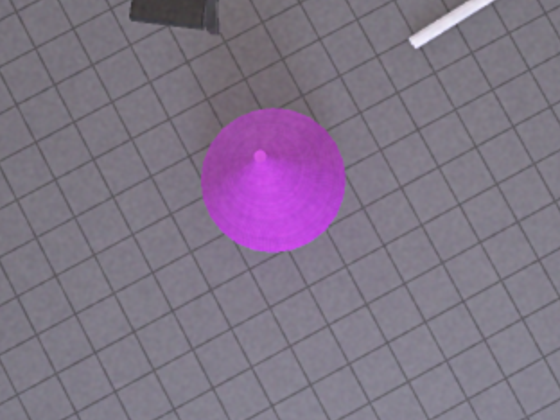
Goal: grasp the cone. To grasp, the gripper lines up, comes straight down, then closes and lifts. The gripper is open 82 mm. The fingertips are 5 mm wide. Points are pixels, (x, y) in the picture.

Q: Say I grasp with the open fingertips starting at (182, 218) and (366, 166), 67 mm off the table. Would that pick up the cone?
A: No.
